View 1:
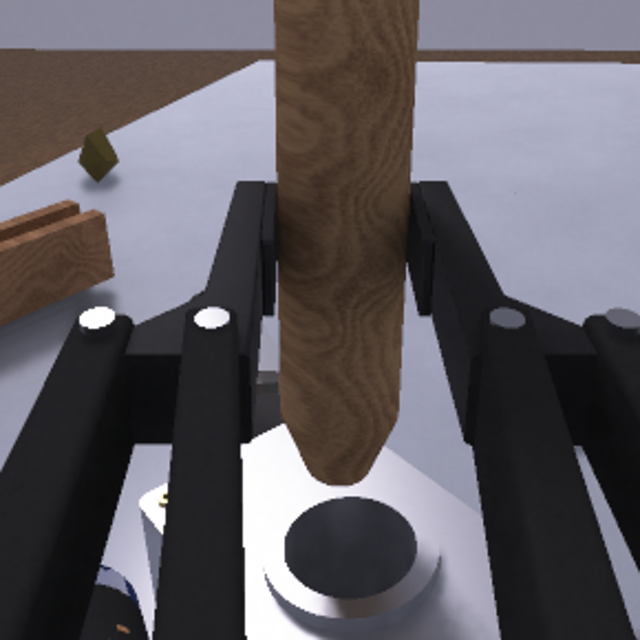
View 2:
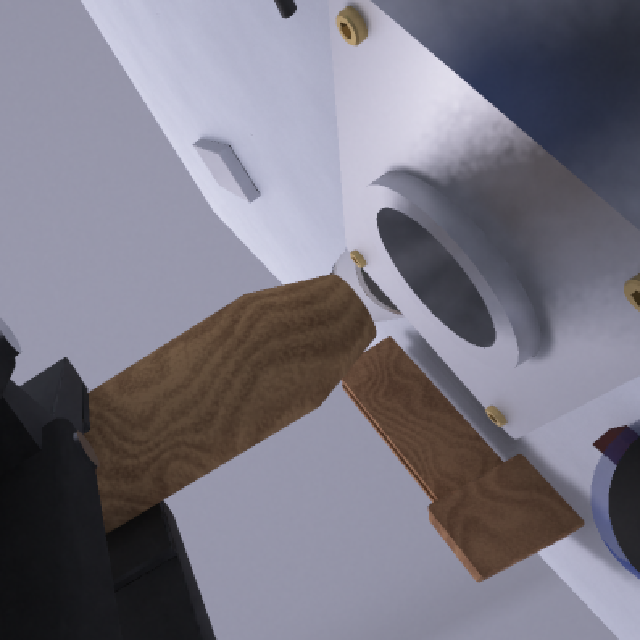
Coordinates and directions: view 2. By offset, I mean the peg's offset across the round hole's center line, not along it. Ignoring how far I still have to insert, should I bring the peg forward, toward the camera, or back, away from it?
I should bring it forward.
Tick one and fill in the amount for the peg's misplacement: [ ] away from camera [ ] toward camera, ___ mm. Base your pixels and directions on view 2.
Away from camera, 11.5 mm
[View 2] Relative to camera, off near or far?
Far
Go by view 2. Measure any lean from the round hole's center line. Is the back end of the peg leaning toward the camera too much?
Yes
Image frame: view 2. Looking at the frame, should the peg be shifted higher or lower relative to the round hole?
Lower
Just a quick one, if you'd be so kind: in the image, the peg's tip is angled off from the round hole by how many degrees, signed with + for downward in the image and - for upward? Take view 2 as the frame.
+2°
